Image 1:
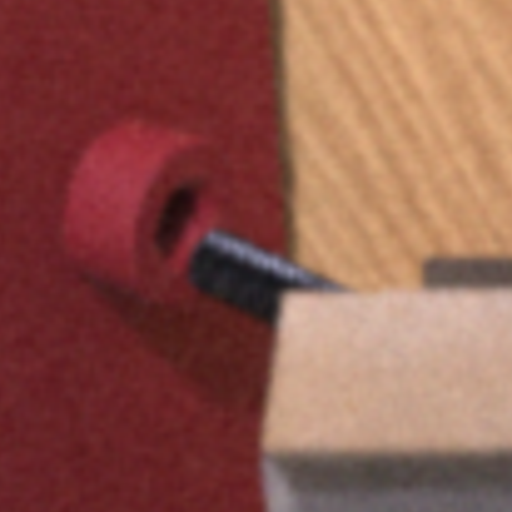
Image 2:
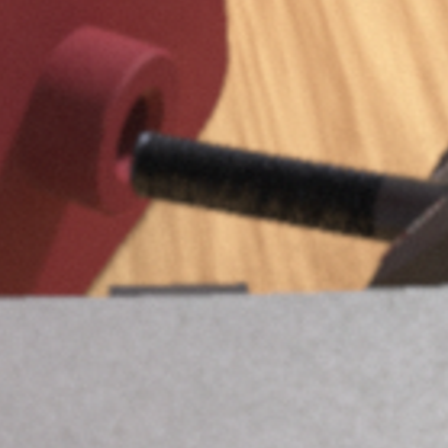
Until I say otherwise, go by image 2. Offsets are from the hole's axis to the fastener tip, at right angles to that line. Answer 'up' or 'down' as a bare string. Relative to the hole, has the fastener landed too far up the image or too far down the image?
down
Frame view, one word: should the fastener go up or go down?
up
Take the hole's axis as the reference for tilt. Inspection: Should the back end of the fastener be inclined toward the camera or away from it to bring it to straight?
The back end should be inclined 7° away from the camera.
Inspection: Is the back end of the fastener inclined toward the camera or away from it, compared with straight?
The back end is inclined 7° toward the camera.
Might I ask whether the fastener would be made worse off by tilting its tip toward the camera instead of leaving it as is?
No
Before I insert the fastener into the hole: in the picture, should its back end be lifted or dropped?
Dropped
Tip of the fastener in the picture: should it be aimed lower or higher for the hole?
higher
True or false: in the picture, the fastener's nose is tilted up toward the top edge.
False
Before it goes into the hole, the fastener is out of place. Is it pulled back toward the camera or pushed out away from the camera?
Pulled back
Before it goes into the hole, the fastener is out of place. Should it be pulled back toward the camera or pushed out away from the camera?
Pushed out
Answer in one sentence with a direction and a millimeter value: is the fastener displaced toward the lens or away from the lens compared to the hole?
It is displaced 1.8 mm toward the lens.
